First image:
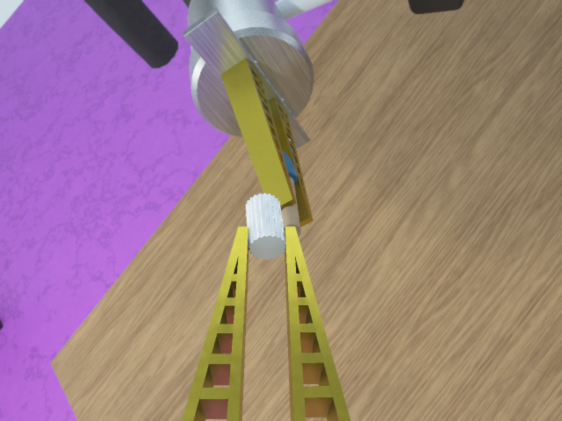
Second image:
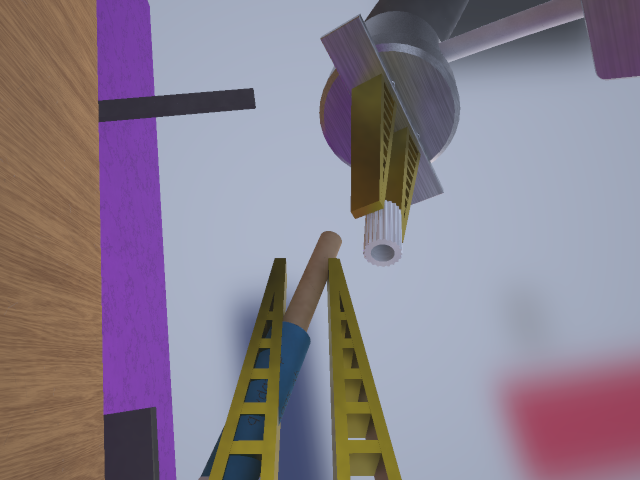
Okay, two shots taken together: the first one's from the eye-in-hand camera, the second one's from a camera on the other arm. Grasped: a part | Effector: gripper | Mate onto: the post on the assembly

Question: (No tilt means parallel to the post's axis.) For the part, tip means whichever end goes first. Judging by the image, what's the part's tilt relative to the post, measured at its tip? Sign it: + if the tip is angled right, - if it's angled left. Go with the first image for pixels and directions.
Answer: -3°
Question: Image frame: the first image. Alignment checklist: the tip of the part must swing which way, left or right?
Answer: right
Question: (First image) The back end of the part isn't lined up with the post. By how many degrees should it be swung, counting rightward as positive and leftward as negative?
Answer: -3°
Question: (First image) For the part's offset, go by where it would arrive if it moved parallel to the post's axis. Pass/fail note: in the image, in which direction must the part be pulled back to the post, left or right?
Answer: Right
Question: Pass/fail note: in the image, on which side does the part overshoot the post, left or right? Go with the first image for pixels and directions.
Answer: Left
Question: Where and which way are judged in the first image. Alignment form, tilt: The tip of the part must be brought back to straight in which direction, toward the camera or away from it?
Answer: The tip must be brought back 11° away from the camera.
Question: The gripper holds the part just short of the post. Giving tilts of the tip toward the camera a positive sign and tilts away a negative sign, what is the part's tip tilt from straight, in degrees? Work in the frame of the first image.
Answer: +11°
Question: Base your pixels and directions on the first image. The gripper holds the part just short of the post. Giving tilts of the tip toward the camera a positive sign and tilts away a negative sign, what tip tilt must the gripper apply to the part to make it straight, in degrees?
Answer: -11°
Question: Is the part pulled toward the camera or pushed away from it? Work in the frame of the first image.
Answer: pulled
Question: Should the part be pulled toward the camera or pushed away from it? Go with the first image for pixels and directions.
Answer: pushed
